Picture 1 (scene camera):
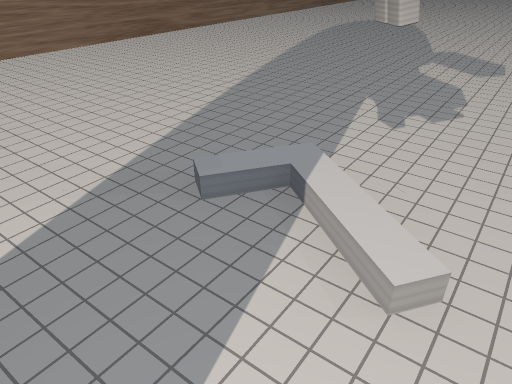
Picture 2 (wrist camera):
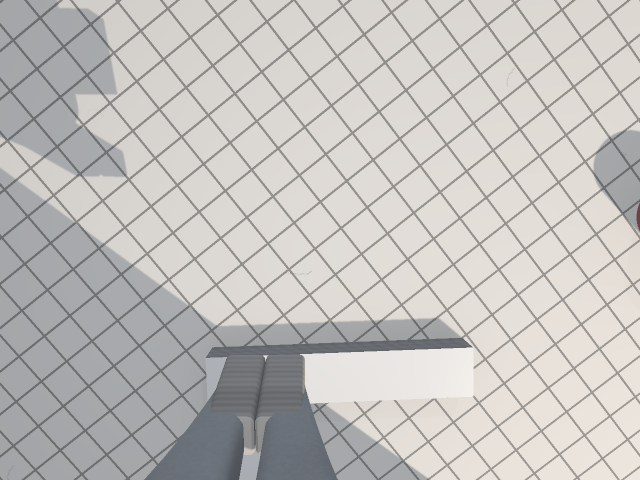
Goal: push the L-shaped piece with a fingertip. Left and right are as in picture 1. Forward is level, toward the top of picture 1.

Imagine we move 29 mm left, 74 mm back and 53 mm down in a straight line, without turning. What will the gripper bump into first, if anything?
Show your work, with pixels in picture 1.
Path of the gripper's tip: (396, 21) to (344, 247)
Height above the table: 73 mm to 20 mm
Nothing is in the way.
Answer: Nothing
